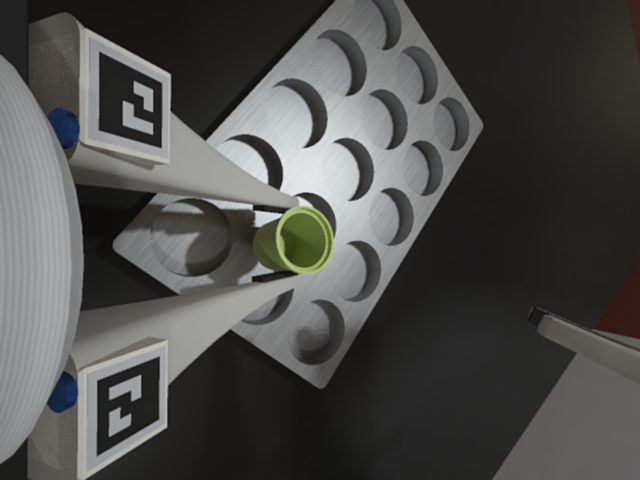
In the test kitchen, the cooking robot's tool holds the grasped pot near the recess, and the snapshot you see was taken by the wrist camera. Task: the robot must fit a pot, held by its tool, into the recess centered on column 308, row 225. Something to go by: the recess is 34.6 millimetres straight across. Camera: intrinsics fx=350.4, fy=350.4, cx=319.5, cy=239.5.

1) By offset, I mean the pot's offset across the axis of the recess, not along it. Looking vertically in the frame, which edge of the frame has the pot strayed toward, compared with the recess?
The bottom edge
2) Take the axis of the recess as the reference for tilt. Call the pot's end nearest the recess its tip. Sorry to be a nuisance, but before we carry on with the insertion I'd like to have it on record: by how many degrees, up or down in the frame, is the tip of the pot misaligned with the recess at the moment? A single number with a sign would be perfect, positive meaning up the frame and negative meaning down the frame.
-8°
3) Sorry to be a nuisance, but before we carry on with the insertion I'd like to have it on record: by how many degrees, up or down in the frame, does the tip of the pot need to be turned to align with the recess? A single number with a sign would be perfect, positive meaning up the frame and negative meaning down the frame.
+8°
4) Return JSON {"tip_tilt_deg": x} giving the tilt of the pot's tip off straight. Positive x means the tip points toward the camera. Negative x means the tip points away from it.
{"tip_tilt_deg": 7}
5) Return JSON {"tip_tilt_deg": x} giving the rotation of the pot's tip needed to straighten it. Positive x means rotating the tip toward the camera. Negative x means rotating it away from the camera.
{"tip_tilt_deg": -7}
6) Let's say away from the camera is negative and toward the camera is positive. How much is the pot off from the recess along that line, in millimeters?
+22.7 mm
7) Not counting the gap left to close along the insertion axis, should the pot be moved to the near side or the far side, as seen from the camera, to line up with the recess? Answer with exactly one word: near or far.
far
